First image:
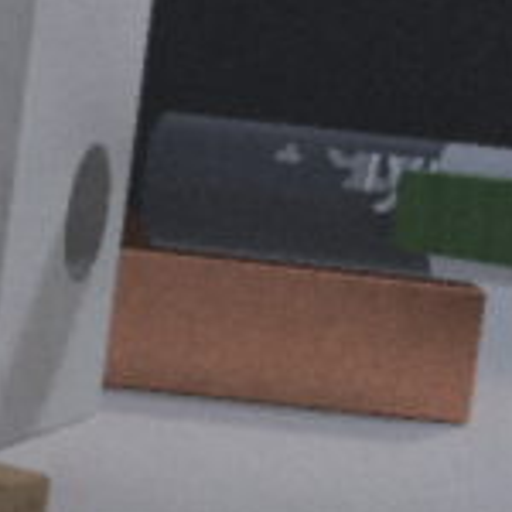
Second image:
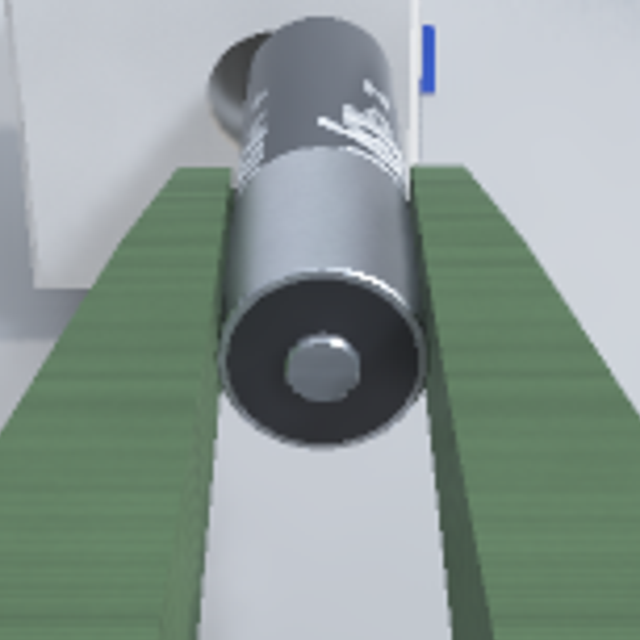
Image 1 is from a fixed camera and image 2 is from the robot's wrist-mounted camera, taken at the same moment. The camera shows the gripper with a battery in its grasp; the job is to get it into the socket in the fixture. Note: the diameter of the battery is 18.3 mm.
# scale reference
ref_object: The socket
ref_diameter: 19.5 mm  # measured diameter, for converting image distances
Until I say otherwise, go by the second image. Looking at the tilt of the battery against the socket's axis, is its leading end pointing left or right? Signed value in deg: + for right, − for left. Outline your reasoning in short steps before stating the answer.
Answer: Leading end at [320, 83]
50 mm back along its center line: [321, 277]
If it were straight, that would be at [319, 297]
The difference has a component of 1.0 px right
At about 10.49 px/mm, that's 1.0 / 10.49 = 0.1 mm
Its rear end leans asin(0.1 / 50) = 0° that way
Answer: 0

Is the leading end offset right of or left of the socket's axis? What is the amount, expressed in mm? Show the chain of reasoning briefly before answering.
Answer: Leading end at [320, 83], socket at [278, 98]
Gap along the axis ≈ 7.9 mm
Pushed straight in, it lands at [320, 59]
Its miss has a component of 40.1 px right
Scale that way ≈ 7.52 px/mm
Offset = 40.1 / 7.52 = 5.3 mm
Answer: right, 5.3 mm

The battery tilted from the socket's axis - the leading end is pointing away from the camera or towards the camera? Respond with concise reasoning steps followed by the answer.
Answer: Leading end at [320, 83]
50 mm back along its center line: [321, 277]
If it were straight, that would be at [319, 297]
The difference has a component of 19.6 px towards the camera
At about 8.94 px/mm, that's 19.6 / 8.94 = 2.2 mm
Its rear end leans asin(2.2 / 50) = 3° that way, so its leading end points away from the camera
Answer: away

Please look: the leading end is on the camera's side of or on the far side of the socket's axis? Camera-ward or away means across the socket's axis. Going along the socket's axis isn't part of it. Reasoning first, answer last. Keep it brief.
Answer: The second image: leading end at [320, 83], socket at [278, 98]
The first image: leading end at [159, 178], socket at [87, 213]
Let g be the gap along the axis, d the offset away from the second image's camera, and s the offset to the right in the second image
s ≈ 5.3 mm
In the second image it looks -2.2 mm out along the axis: 0.42 g + 0.91 d - 0.03 s = -2.2
In the first image it looks 8.9 mm out along the axis: 0.96 g + 0.02 d + 0.29 s = 8.9
Solving: g = 7.8 mm, d = -5.8 mm
Answer: camera's side

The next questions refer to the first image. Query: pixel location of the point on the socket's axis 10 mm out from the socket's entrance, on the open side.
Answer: [157, 224]

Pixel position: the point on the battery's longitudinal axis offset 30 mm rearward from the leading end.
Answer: [371, 202]

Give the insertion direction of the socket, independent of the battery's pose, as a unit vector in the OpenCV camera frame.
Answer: [-0.95, -0.17, 0.25]

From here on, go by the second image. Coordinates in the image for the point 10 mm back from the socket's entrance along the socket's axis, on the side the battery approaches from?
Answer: [276, 131]

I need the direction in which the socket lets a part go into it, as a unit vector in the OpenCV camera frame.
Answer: [0.02, -0.43, 0.90]

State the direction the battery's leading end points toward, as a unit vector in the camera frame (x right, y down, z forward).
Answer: [0.02, -0.39, 0.92]

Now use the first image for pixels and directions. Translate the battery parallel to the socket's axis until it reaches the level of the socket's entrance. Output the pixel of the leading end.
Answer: [105, 170]

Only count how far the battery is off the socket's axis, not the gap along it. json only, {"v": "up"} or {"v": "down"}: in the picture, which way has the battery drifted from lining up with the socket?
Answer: {"v": "up"}

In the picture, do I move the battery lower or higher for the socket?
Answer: Move it lower in the picture.

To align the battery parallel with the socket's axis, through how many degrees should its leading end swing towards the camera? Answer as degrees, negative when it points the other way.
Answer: 0

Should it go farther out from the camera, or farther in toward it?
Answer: Farther in toward the camera, 5.0 mm.

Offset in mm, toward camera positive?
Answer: -5.0 mm
